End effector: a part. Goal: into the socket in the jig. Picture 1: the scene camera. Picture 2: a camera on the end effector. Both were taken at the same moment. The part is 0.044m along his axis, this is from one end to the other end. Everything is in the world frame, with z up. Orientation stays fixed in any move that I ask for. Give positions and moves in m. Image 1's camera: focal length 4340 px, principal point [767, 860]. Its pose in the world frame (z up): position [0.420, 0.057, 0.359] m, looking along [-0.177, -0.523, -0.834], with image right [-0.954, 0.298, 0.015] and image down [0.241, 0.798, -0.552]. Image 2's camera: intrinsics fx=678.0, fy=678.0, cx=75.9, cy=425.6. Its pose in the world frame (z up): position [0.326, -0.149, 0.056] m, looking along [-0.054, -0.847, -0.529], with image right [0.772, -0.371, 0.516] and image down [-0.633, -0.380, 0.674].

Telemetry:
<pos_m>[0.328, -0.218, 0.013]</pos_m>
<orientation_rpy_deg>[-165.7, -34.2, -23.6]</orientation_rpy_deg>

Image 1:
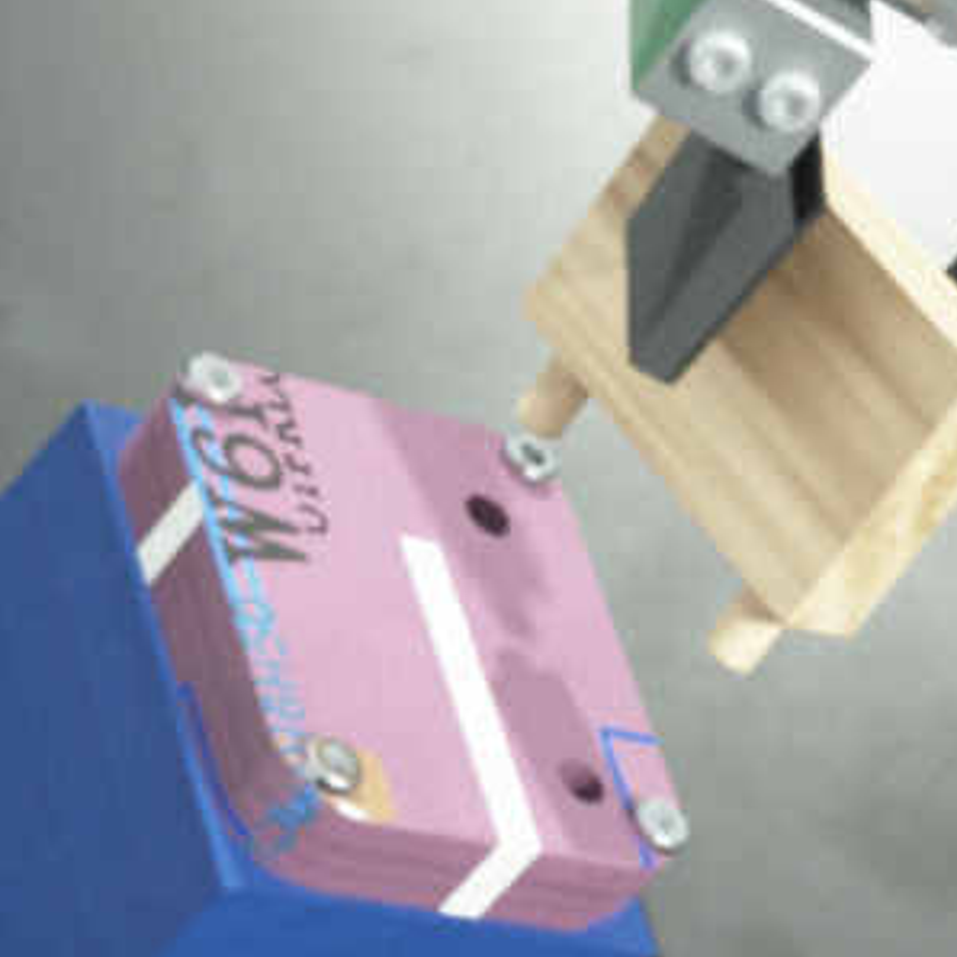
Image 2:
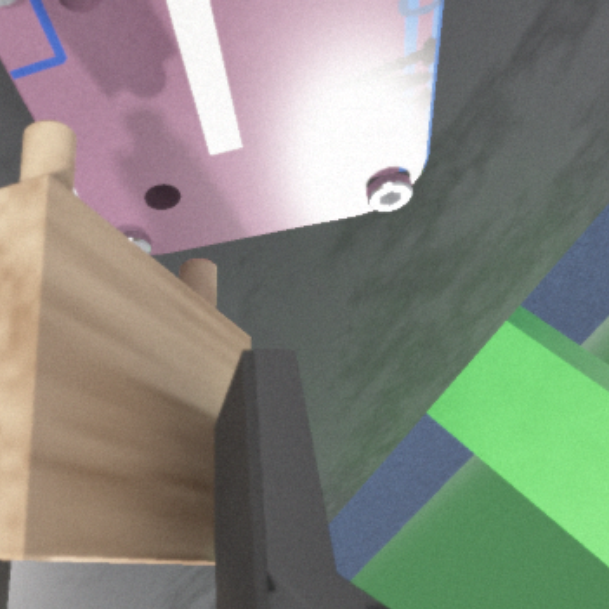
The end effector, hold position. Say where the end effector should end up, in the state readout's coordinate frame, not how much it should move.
[0.328, -0.218, 0.013]
